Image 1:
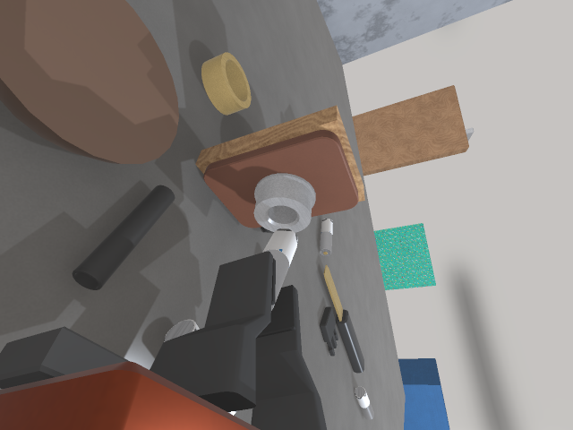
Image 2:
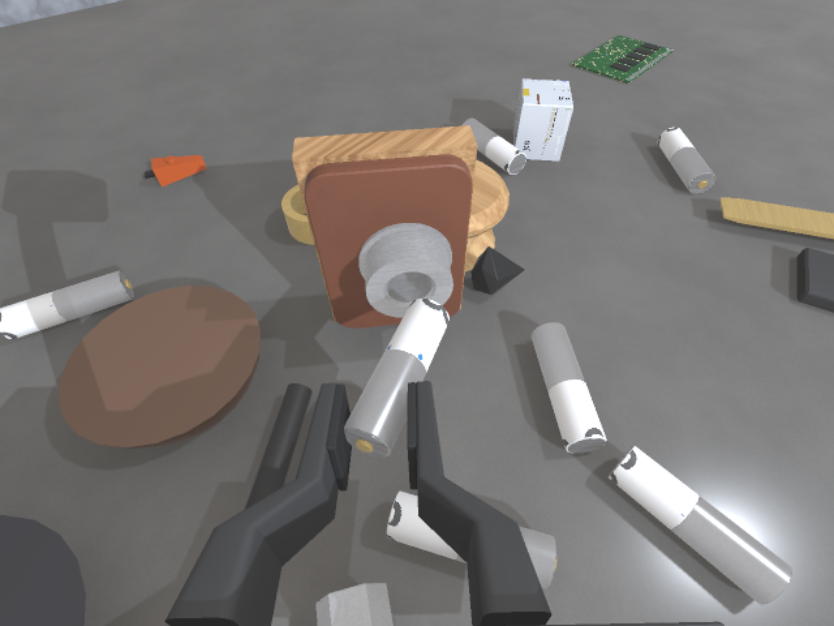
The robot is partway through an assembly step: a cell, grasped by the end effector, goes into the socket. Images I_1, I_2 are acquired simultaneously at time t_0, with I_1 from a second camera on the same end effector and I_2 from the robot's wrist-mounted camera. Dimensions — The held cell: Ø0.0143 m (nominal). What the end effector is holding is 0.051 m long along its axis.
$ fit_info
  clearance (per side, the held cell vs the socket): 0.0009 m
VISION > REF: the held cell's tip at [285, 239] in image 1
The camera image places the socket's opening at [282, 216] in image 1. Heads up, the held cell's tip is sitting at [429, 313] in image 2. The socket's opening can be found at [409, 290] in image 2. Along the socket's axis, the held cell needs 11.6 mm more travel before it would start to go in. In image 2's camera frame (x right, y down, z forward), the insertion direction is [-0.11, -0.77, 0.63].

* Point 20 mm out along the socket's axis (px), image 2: [416, 335]
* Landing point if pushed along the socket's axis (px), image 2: [425, 288]
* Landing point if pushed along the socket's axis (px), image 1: [287, 222]
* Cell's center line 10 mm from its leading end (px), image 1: [280, 249]

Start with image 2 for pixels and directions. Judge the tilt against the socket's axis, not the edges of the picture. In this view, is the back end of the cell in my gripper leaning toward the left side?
Yes

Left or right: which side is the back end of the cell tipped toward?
Left
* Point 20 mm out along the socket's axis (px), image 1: [278, 247]
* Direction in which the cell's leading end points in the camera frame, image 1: [0.22, -0.39, 0.89]

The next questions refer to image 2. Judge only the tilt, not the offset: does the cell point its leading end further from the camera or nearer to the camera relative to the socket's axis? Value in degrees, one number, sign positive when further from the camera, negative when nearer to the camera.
6

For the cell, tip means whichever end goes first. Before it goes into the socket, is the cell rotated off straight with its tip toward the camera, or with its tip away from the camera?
It's rotated with its tip away from the camera.
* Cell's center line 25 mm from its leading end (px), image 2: [401, 370]

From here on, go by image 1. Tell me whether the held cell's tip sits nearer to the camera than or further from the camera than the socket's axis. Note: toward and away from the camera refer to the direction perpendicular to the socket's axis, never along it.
Further

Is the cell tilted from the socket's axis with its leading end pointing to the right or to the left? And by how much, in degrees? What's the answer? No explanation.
Right, 10°

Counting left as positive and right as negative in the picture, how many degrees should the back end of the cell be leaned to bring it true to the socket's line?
-10°
